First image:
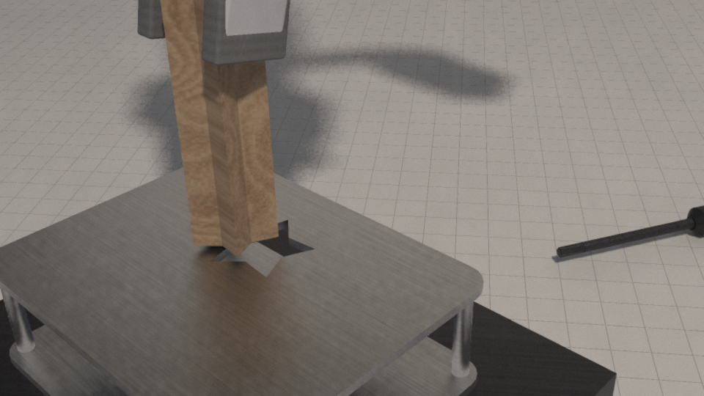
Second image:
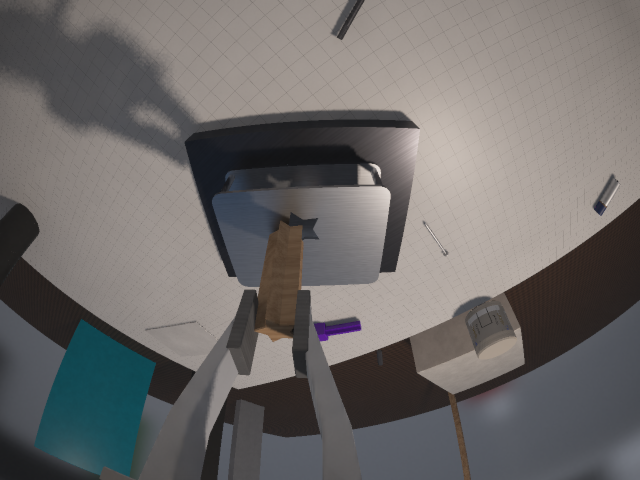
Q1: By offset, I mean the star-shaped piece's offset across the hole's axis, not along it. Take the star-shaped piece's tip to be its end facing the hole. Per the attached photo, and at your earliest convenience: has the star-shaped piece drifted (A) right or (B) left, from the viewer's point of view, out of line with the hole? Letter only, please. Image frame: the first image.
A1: B

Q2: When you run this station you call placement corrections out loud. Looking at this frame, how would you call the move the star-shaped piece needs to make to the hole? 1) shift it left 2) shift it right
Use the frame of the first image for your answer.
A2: 2

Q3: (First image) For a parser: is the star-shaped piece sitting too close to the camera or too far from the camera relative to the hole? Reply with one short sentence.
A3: It is too far from the camera.

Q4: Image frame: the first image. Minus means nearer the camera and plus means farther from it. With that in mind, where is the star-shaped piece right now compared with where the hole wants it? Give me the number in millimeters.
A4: +5.2 mm
